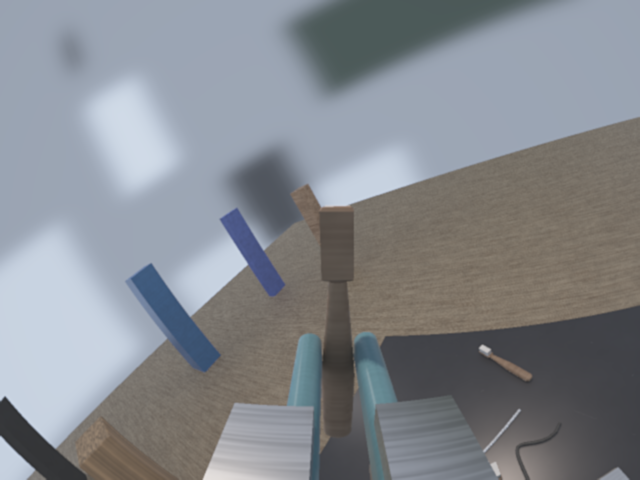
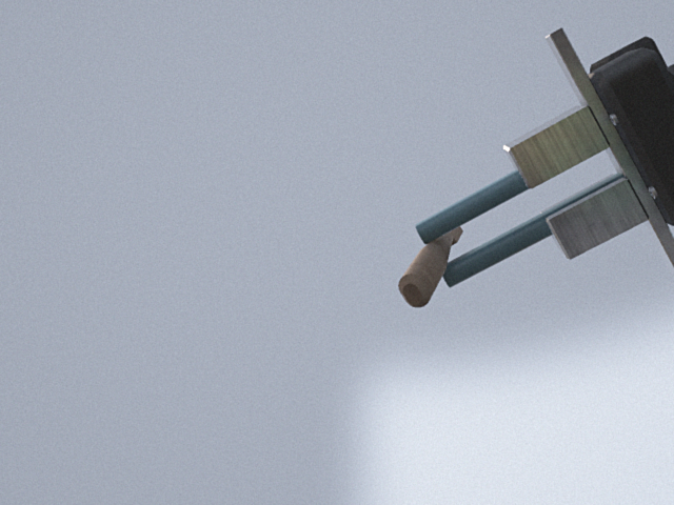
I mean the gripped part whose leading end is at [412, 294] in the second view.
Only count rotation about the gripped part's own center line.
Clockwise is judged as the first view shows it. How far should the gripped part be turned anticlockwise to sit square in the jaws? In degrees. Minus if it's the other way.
4
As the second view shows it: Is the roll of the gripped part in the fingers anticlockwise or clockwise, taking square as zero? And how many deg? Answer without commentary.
Anticlockwise, 4 deg
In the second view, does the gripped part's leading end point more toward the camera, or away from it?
Toward
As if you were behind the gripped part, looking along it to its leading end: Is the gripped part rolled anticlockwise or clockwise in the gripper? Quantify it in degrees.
Clockwise, 4 deg
